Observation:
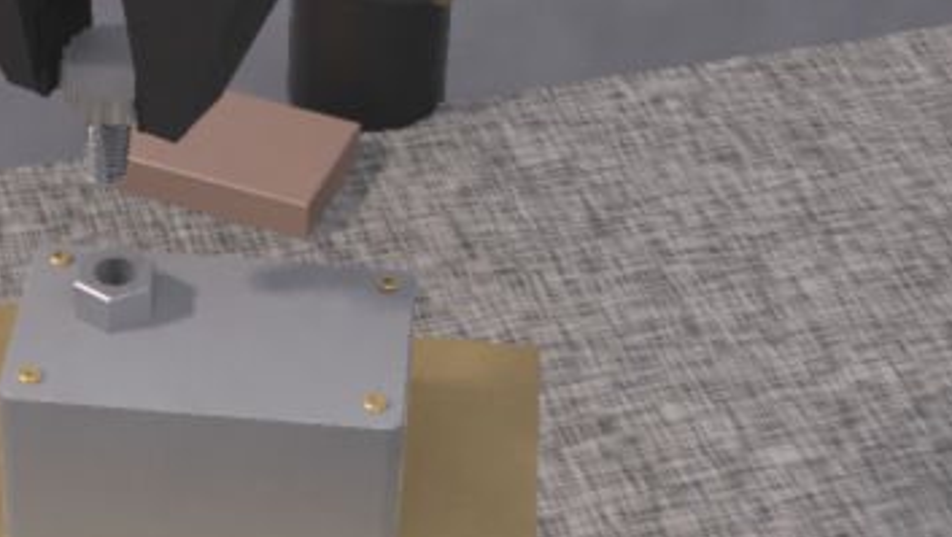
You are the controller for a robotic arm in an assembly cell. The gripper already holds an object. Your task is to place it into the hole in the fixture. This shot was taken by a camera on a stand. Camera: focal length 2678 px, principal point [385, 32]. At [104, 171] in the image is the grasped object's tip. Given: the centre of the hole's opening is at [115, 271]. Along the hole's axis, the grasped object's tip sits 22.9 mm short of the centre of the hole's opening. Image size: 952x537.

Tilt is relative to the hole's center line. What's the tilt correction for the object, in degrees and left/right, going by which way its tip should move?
5° right

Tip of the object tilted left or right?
Left

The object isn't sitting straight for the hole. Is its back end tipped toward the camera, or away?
Toward

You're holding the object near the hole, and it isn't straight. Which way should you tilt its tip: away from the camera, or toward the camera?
toward

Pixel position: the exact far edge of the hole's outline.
[115, 257]

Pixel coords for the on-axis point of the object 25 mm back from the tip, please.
[115, 73]

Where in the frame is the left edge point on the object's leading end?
[83, 170]

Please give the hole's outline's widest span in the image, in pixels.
44 px

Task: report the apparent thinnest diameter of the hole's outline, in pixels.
28 px

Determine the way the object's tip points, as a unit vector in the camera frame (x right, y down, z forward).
[-0.14, 0.72, 0.68]

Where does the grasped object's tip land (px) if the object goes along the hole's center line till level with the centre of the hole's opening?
[106, 268]

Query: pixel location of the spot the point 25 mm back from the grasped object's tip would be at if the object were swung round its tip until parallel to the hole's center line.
[103, 58]
